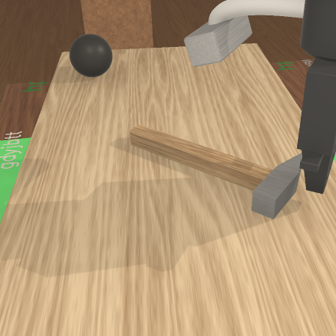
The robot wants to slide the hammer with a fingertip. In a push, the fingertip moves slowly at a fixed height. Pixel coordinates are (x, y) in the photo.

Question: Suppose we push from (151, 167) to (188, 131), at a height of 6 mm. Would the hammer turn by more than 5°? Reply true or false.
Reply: true
